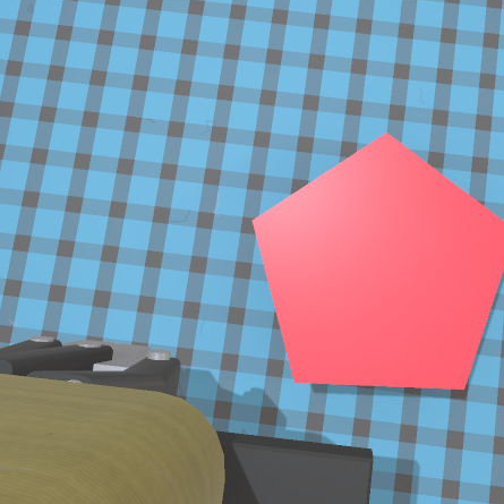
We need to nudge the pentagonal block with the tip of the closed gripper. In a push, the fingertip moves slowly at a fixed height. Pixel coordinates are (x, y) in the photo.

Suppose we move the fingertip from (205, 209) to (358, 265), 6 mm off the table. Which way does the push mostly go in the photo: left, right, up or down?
right

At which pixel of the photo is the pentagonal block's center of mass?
(379, 269)

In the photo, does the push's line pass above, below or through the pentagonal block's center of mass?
Through it

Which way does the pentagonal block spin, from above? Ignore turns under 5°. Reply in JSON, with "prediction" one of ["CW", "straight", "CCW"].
{"prediction": "straight"}
